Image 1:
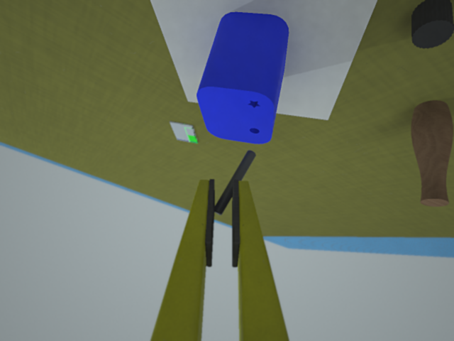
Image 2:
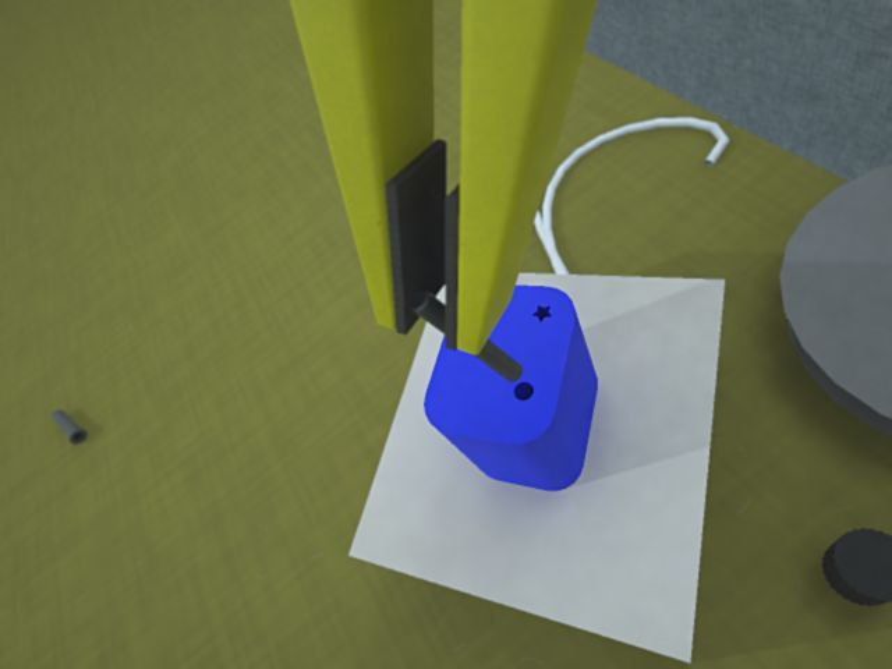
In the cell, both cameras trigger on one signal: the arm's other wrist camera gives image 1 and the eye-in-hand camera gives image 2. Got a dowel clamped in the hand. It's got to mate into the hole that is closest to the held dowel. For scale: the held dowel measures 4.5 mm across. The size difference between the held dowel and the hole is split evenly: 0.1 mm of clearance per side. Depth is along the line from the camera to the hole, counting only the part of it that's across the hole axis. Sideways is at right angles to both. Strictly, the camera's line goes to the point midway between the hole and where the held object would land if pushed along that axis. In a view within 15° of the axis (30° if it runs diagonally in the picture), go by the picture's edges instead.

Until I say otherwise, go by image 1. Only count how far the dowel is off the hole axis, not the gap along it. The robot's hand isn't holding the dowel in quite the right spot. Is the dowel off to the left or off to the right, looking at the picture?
It's off to the right.

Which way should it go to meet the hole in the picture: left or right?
Left

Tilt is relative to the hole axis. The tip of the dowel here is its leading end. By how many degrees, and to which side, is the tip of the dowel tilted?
16.9° to the right

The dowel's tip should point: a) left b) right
a

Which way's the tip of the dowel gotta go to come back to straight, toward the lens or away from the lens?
Away
